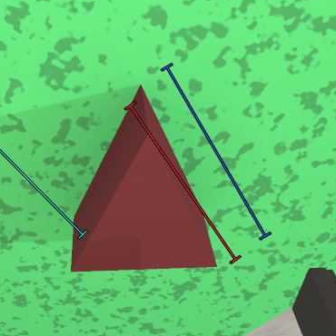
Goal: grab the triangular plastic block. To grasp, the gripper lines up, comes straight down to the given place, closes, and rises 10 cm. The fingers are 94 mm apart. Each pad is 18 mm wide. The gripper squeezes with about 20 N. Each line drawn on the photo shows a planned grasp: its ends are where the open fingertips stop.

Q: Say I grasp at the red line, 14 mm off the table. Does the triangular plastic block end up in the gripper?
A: Yes
